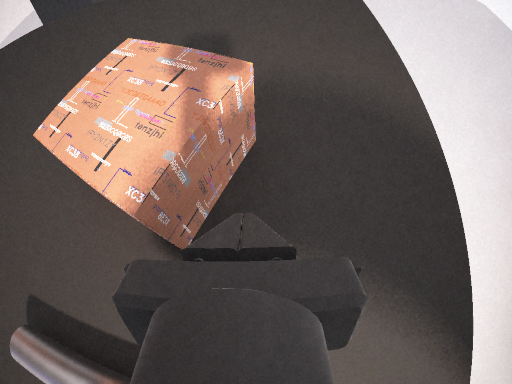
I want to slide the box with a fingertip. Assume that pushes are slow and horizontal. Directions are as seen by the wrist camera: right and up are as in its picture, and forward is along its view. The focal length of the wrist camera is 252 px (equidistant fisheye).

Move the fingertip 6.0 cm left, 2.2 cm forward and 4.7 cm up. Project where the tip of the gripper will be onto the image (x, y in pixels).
(170, 156)

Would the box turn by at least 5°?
No
